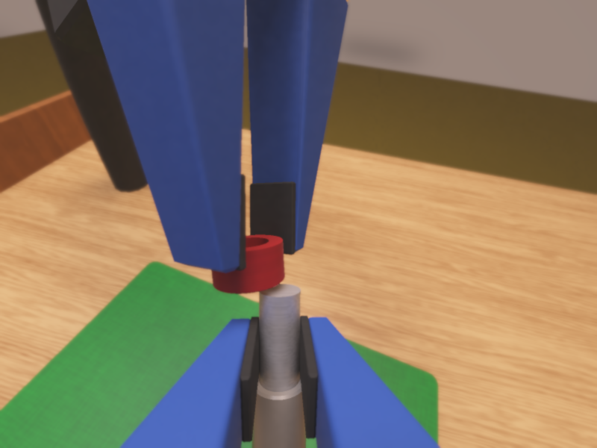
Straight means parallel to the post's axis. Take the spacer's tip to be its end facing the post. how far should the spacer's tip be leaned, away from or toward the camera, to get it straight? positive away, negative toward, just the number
-4°
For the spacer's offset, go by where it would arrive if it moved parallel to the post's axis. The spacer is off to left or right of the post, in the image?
Left
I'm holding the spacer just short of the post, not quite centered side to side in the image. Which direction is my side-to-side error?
Leftward.
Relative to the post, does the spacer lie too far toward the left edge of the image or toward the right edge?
It lies too far toward the left edge.
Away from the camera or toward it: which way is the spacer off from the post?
away
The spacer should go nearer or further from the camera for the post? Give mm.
Nearer, 4 mm.
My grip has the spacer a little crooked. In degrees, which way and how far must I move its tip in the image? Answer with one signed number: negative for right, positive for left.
4°
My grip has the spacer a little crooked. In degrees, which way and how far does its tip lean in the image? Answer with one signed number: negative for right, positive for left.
-4°
